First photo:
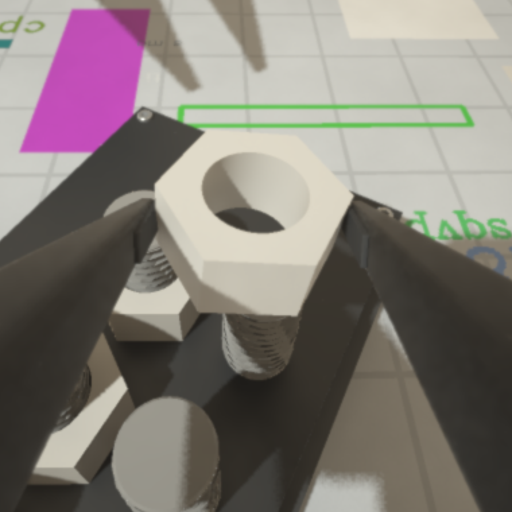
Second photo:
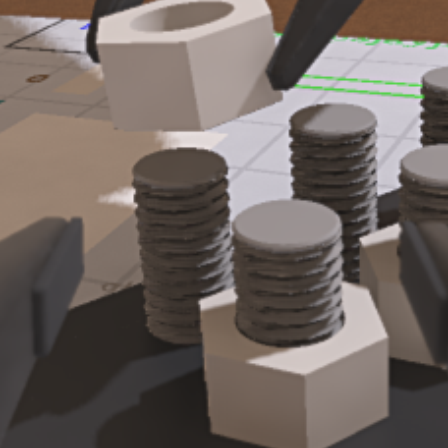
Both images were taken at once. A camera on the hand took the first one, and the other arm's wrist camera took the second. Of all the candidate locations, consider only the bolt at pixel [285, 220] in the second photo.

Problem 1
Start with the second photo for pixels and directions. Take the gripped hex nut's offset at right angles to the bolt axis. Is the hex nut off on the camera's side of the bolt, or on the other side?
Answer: the other side
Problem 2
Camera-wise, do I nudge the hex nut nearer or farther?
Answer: nearer
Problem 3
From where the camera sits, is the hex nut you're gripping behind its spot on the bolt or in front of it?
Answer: Behind
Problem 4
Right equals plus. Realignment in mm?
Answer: 15 mm
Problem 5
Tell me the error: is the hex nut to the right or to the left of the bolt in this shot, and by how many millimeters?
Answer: To the left, 15 millimeters
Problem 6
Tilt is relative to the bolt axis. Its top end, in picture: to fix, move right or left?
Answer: right
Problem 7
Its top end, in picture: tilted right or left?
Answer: left
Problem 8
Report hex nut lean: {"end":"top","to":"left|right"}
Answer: {"end":"top","to":"left"}
